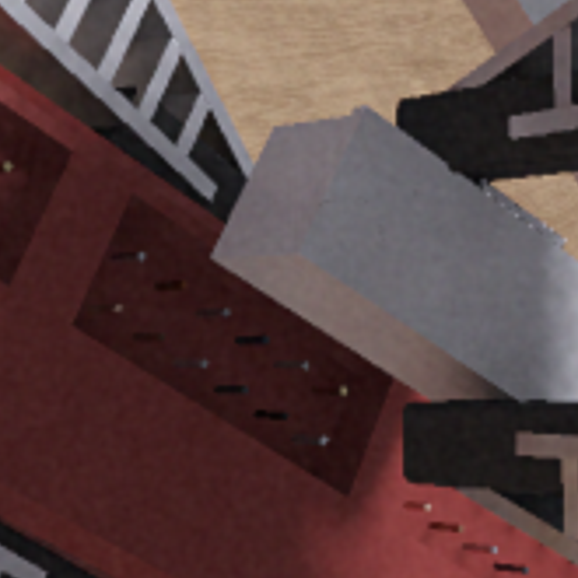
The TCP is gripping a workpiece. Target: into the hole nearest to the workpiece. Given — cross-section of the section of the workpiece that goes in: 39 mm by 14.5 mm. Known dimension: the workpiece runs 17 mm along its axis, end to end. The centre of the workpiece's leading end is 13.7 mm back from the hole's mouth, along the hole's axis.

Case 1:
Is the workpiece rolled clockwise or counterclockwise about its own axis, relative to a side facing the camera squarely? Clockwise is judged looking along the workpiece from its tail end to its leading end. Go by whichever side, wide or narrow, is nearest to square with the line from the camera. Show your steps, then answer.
Across its leading end, its midline runs from (357, 354) to (414, 227)
Square to the camera, that would run from (386, 362) to (386, 218)
So it's rolled about 29° clockwise
Answer: Clockwise
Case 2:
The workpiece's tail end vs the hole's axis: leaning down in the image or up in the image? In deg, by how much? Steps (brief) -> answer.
Leading end at (386, 290)
10 mm back along its center line: (447, 290)
If it were straight, that would be at (455, 287)
The difference has a component of 3.1 px down in the image
At about 10.44 px/mm, that's 3.1 / 10.44 = 0.3 mm
Its tail end leans asin(0.3 / 10) = 2° that way, so its leading end points up in the image
Answer: 2° down
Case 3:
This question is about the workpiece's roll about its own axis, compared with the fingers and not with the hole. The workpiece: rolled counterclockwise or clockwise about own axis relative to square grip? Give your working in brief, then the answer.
Across its leading end, its midline runs from (357, 354) to (414, 227)
Square in the fingers, that would run from (386, 362) to (386, 218)
So it's rolled about 29° clockwise
Answer: Clockwise
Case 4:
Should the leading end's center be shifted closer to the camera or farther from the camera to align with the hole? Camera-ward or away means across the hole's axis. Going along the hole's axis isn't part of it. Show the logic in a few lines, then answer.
Leading end at (386, 290), hole at (244, 351)
Gap along the axis ≈ 13.7 mm
Pushed straight in, it lands at (300, 293)
Its miss has a component of 57.1 px farther from the camera
Scale that way ≈ 7.49 px/mm
Offset = 57.1 / 7.49 = 7.6 mm
Answer: Closer
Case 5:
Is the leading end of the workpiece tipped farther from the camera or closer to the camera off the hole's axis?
Farther
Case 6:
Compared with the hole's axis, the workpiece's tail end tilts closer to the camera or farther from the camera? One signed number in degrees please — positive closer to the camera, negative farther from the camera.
+6
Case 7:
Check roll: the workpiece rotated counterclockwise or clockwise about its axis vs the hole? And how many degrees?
0°
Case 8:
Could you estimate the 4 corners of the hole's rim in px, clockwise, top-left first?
(132, 192), (395, 374), (348, 497), (71, 325)
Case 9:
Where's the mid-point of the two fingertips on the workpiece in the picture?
(441, 290)
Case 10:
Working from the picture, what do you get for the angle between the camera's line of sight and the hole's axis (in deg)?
37
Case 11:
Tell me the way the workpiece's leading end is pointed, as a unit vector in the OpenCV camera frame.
[-0.53, 0.01, 0.85]
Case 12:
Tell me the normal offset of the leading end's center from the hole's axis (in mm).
9.7
